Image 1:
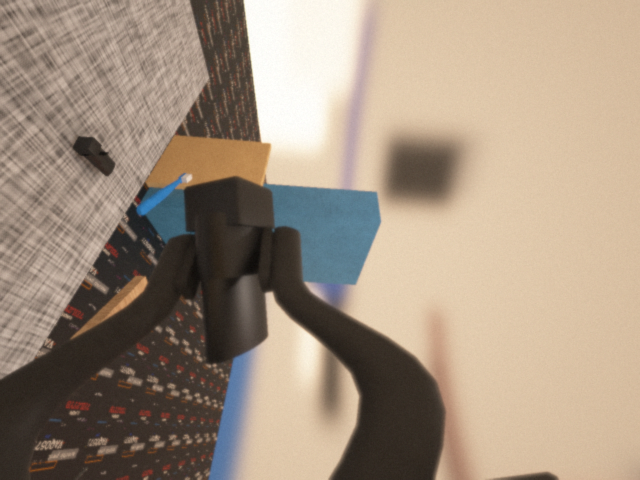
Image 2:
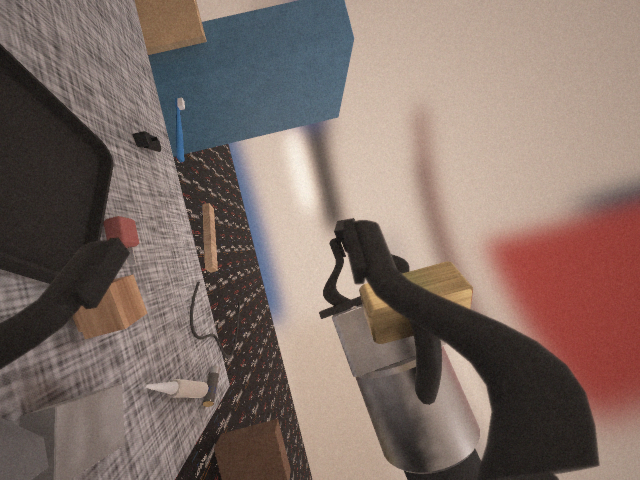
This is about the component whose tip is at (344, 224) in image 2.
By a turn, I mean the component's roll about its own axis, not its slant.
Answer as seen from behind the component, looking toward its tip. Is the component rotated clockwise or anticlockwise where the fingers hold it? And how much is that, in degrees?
22° anticlockwise

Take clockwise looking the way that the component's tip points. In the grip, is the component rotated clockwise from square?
no
